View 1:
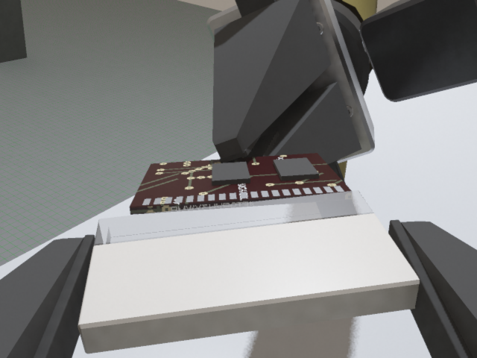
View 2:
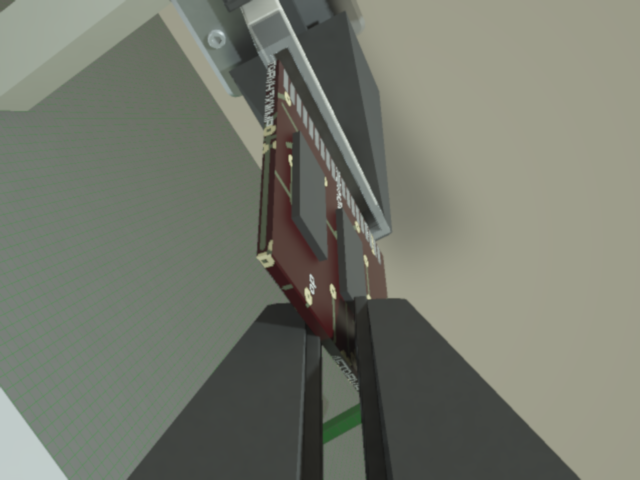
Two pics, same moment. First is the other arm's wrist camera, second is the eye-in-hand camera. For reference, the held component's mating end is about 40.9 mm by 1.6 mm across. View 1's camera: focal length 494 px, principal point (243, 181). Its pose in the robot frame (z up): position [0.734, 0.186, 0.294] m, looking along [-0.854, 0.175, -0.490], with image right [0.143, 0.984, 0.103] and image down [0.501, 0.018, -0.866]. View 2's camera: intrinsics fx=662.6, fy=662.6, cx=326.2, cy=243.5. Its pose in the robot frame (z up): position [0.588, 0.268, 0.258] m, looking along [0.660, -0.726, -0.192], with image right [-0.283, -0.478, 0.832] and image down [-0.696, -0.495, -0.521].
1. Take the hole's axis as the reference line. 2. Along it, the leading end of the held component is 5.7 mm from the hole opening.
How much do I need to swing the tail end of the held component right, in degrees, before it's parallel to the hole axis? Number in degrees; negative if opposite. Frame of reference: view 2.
14
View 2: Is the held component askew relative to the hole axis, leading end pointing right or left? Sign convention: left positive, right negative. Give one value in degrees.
-14
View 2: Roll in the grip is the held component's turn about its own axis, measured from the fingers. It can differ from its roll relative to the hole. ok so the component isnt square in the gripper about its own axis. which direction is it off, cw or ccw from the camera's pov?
ccw
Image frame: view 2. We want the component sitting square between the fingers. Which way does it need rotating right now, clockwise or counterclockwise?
It needs rotating clockwise, by 20°.
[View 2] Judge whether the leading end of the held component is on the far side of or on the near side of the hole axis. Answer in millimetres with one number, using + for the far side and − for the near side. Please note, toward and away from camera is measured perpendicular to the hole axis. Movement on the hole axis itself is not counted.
-2
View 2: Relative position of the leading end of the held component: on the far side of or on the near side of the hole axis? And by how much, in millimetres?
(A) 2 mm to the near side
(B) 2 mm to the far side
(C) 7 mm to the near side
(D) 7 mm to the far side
A
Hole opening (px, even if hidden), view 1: (233, 216)
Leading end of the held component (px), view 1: (242, 203)
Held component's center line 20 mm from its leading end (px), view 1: (237, 174)
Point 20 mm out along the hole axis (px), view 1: (221, 163)
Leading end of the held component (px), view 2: (333, 172)
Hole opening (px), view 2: (334, 156)
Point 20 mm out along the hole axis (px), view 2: (376, 247)
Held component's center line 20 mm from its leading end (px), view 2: (339, 279)
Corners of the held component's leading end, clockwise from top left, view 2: (268, 63), (280, 59), (382, 254), (373, 257)
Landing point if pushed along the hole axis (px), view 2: (323, 149)
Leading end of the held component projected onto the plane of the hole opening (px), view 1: (246, 220)
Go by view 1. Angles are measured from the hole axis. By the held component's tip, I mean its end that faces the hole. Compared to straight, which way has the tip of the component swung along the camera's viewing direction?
Toward the camera
